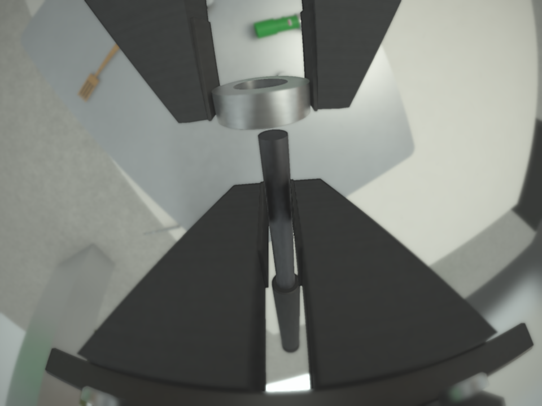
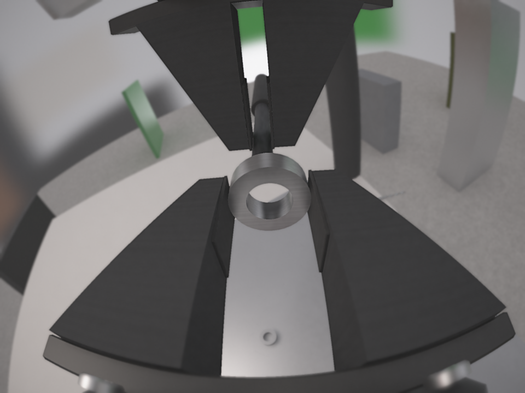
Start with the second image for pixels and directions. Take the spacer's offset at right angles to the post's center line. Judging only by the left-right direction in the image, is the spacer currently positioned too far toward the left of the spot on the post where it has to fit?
No
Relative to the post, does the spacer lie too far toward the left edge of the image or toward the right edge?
It lies too far toward the right edge.
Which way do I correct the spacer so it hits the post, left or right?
left
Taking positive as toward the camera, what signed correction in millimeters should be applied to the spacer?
+0.7 mm
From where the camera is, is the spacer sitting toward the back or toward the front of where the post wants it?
back
